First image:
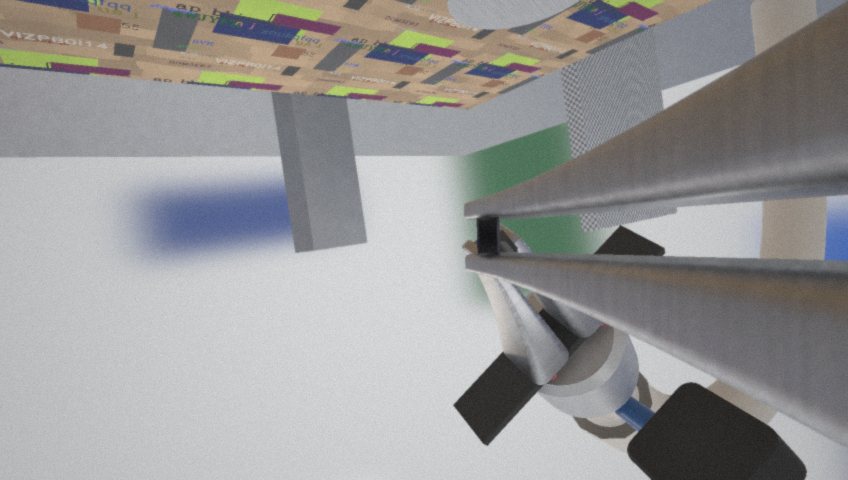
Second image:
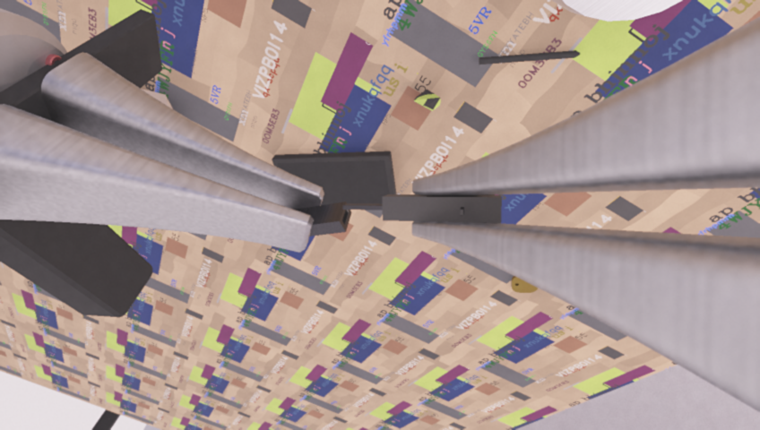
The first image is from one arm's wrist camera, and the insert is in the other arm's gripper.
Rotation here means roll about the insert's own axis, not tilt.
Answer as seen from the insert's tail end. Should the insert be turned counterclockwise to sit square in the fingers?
No
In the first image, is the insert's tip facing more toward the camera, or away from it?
Toward
